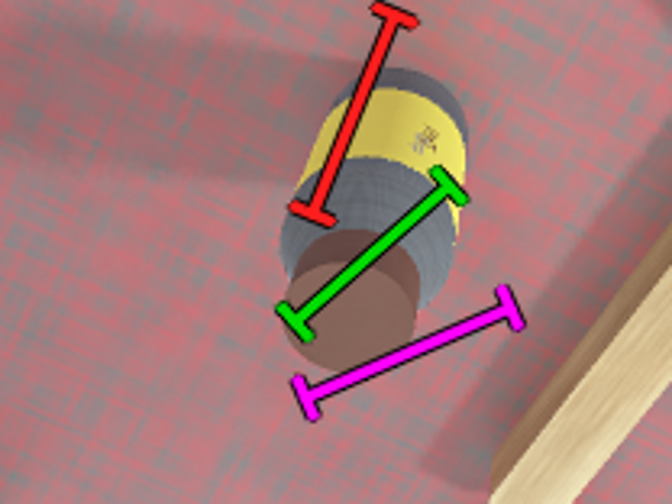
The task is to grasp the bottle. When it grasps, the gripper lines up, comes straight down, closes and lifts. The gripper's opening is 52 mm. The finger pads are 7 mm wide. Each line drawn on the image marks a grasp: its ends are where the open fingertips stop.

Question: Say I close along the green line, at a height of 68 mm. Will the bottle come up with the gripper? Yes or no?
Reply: Yes
